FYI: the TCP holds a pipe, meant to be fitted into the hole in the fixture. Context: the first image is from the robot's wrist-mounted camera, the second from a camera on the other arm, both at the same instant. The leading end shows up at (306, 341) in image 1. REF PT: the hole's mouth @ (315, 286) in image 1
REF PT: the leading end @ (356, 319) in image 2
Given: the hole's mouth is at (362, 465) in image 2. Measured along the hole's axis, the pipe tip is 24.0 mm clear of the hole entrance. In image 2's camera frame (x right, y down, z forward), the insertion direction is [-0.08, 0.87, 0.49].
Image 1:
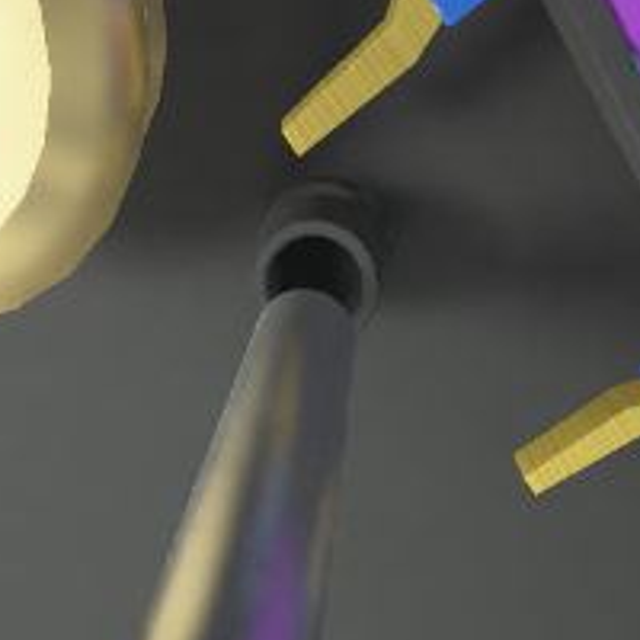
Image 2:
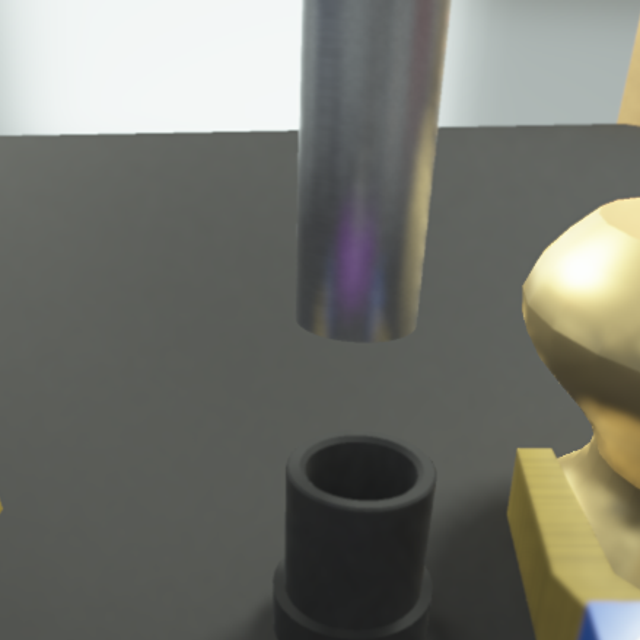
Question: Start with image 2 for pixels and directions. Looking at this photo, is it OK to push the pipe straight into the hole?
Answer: Not yet. Move the pipe 2.5 mm to the right and 1.9 mm toward the viewer. Then slide it straight in.

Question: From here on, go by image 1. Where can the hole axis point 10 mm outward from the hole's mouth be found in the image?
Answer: (311, 300)

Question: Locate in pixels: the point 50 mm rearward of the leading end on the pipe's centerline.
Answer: (278, 452)

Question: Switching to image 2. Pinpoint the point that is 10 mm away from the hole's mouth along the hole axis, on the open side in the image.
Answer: (366, 411)

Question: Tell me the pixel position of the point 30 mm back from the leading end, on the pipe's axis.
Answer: (370, 95)

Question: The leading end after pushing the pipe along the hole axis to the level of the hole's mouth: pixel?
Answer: (347, 458)

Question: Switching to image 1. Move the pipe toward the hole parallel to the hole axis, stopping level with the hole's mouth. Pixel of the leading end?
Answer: (315, 303)

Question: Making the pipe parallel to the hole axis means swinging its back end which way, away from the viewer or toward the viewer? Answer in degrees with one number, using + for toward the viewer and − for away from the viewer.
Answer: 0
